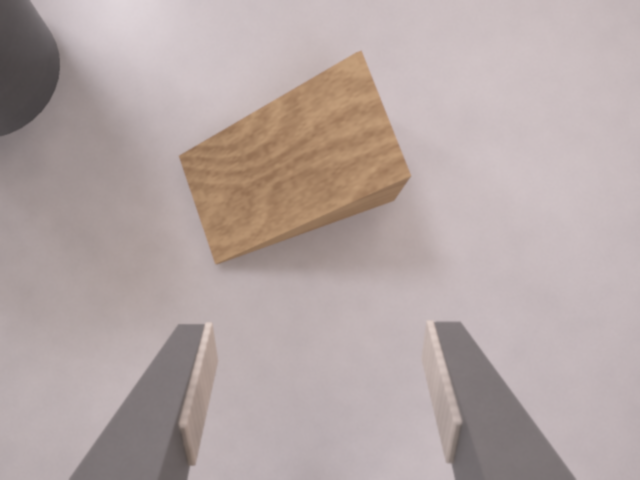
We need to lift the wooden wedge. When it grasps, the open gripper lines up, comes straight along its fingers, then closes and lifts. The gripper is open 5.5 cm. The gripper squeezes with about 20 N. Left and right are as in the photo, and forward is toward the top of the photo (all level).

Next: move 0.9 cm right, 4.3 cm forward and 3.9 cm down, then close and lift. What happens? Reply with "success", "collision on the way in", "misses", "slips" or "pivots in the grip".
slips

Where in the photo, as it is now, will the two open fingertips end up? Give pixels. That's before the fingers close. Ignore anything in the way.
(266, 209) and (423, 207)

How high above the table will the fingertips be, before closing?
2.2 cm

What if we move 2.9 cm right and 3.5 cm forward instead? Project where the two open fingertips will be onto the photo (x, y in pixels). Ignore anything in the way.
(324, 210) and (524, 208)

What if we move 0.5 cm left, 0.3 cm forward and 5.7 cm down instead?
(233, 324) and (379, 322)

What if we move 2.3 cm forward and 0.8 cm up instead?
(211, 251) and (427, 249)

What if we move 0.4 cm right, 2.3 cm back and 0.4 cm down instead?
(229, 430) and (436, 427)

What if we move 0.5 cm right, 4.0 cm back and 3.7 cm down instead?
(251, 458) and (420, 456)
